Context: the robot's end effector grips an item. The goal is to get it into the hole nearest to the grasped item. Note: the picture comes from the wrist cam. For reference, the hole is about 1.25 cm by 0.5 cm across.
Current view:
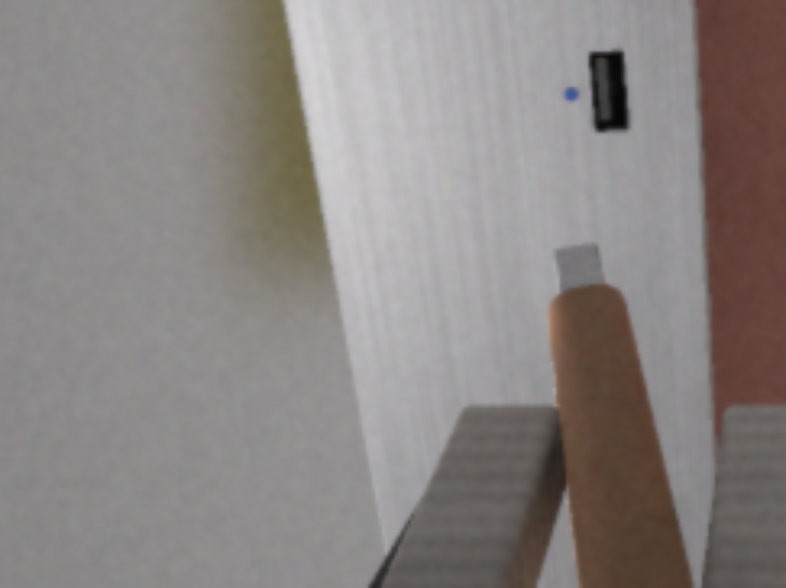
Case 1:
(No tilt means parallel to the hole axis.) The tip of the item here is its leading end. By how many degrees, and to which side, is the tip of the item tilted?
9° to the left
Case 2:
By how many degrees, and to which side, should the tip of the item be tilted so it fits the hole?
9° to the right
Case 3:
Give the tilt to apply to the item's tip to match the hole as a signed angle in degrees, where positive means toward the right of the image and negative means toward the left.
+9°
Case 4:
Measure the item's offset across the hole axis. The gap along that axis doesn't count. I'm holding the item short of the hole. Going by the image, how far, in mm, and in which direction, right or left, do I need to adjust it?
1 mm, right
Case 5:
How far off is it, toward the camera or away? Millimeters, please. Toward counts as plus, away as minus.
-4 mm
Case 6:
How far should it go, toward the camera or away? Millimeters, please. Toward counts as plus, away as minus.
+4 mm
